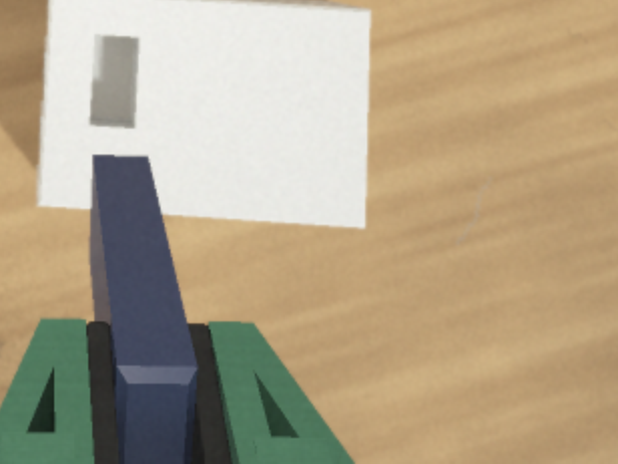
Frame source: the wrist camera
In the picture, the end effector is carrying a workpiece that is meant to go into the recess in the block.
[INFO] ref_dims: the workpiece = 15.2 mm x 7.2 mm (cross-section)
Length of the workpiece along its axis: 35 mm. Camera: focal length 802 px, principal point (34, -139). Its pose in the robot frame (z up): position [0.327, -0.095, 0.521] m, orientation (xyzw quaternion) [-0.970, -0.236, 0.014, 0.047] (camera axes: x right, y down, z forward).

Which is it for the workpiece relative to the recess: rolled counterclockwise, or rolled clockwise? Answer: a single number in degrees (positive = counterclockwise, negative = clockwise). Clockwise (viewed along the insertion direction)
3
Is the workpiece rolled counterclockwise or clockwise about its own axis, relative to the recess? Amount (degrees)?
3 deg counterclockwise
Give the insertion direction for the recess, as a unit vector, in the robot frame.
[0.00, 0.00, -1.00]
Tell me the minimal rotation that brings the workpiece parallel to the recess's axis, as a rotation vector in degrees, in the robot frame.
[-16, -8, 0]
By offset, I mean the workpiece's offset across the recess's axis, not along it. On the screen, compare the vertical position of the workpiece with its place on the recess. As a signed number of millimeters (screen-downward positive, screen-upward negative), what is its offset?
+9.3 mm
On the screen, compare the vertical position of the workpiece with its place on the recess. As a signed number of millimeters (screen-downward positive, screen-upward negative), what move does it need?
-9.3 mm
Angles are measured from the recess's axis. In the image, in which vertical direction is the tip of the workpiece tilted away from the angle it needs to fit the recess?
Up
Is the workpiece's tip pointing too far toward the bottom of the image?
No
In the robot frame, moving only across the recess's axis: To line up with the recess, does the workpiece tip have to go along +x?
no
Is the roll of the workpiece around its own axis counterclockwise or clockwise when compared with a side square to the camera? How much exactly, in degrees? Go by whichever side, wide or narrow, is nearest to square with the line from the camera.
10 deg clockwise
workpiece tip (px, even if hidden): (117, 202)
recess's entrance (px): (114, 81)
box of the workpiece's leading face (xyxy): [95, 157, 140, 247]
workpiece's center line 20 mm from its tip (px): (135, 318)
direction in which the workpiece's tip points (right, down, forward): [0.01, -0.21, 0.98]
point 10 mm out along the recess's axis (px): (120, 91)
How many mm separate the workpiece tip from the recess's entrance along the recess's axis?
Unclear when looking along the axis: about 34 to 50 mm. A side view would help.
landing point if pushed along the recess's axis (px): (96, 134)
